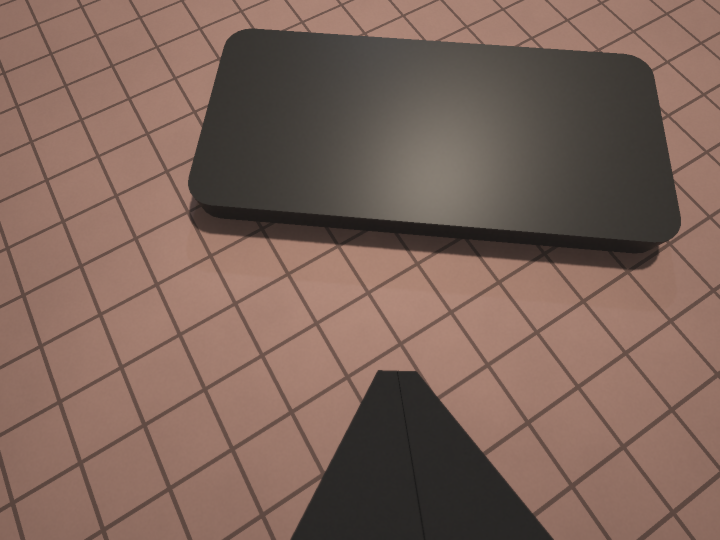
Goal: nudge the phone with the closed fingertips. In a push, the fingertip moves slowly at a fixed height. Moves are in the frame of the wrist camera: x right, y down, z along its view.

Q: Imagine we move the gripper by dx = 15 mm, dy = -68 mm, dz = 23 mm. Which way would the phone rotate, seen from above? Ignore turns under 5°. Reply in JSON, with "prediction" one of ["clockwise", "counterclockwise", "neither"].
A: {"prediction": "neither"}

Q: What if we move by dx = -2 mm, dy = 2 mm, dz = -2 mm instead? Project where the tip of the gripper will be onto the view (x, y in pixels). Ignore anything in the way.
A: (390, 392)

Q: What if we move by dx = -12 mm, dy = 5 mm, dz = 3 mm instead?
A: (354, 400)

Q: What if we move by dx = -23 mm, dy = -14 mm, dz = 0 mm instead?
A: (315, 337)

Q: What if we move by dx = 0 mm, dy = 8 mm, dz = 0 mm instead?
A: (395, 414)
